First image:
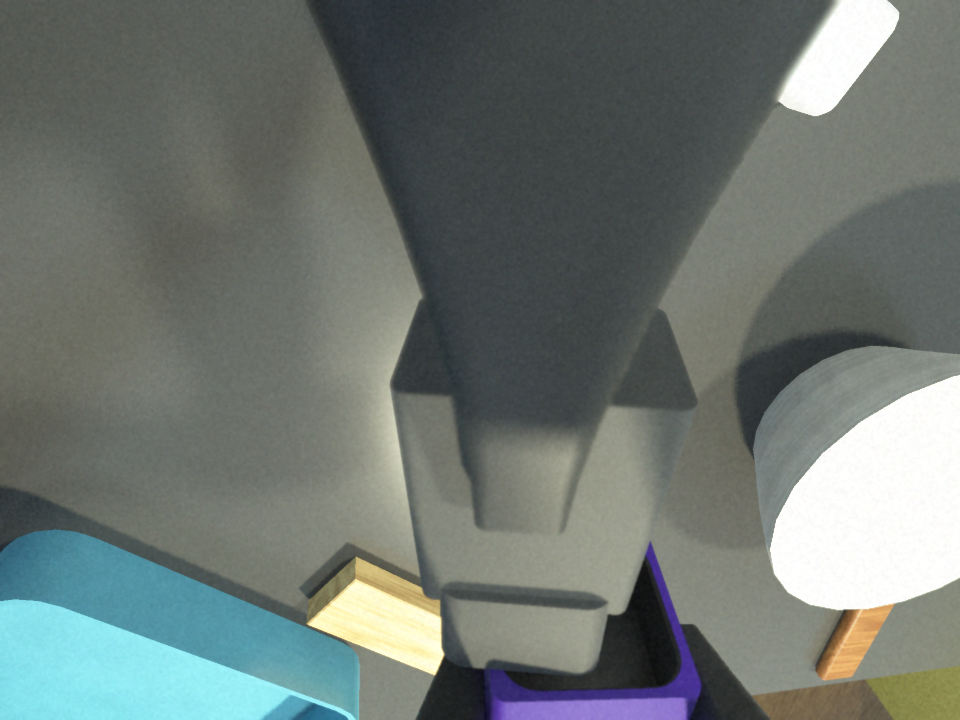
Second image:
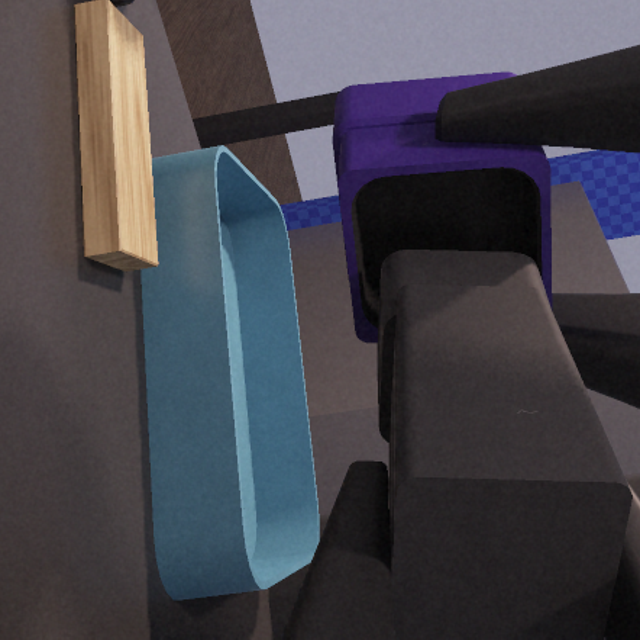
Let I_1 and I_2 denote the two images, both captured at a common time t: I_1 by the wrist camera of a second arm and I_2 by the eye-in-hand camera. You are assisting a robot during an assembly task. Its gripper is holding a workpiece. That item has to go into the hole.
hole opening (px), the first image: [580, 606]
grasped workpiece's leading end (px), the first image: [520, 605]
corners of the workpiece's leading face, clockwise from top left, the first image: [459, 545], [585, 555], [595, 678], [442, 664]
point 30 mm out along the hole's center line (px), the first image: [601, 483]
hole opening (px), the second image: [448, 254]
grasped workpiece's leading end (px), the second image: [454, 312]
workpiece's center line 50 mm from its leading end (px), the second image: [495, 564]
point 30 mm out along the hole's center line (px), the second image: [467, 372]
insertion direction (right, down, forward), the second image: [0.02, -0.40, 0.92]
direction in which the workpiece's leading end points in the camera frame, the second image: [0.02, -0.41, 0.91]
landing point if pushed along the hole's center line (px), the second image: [454, 308]
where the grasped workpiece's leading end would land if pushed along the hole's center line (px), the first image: [519, 609]
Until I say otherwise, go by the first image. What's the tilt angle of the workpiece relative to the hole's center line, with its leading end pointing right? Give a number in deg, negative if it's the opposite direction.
0
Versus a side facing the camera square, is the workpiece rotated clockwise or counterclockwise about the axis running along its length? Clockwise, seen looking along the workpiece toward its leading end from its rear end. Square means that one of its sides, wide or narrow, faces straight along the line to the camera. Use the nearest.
counterclockwise
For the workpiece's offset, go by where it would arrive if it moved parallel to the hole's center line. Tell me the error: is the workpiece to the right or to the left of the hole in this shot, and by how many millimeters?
To the left, 10.6 millimeters
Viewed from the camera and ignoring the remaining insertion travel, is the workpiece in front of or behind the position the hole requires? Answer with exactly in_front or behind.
in_front
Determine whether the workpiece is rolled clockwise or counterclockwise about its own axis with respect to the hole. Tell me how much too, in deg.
clockwise, 7°
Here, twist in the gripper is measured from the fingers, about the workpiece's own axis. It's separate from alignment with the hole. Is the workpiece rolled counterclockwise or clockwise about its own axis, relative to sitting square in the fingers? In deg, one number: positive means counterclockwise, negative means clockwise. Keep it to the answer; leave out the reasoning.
0
